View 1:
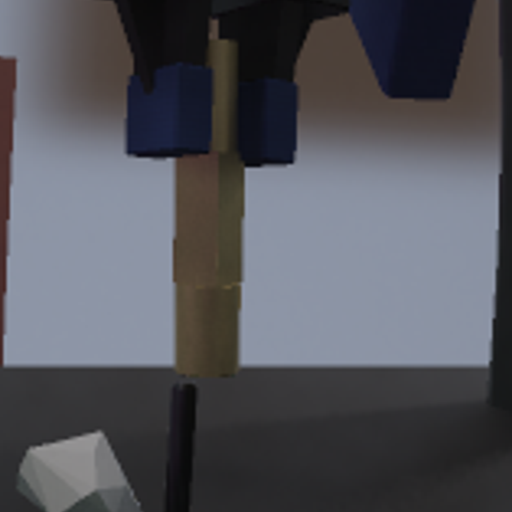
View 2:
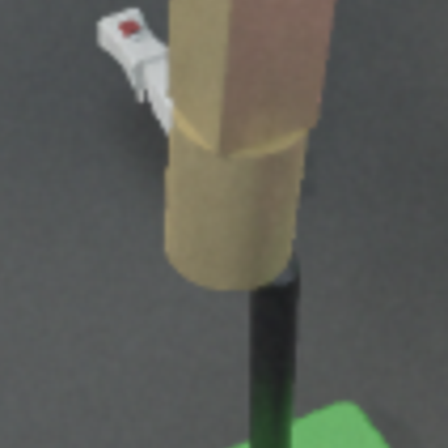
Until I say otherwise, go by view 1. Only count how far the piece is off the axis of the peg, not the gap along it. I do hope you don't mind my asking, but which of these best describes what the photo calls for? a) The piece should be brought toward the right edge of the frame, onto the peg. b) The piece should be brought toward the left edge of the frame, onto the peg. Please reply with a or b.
b
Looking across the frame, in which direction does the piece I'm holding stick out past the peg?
To the right.
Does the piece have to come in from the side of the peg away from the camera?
Yes
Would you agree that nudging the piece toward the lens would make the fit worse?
No
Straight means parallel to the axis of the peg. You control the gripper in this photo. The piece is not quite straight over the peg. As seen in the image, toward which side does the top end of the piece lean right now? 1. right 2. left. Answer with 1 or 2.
2
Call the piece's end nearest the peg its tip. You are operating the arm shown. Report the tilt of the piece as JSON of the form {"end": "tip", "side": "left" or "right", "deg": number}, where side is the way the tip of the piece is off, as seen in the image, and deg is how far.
{"end": "tip", "side": "right", "deg": 2}
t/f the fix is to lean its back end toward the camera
false
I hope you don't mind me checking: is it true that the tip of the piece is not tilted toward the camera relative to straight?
Yes
